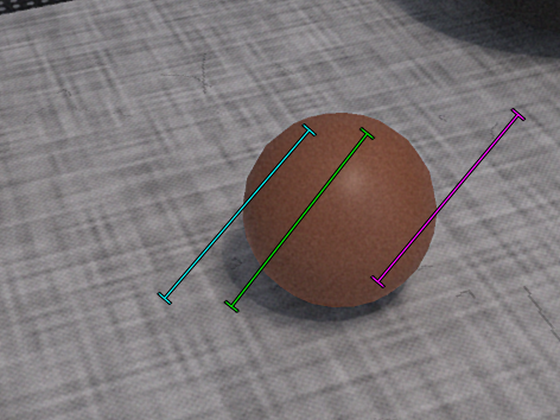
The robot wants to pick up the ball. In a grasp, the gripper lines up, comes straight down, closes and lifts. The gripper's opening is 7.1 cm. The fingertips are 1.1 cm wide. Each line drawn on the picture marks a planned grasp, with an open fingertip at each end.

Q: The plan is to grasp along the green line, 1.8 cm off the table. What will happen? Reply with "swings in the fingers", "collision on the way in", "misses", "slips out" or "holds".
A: holds
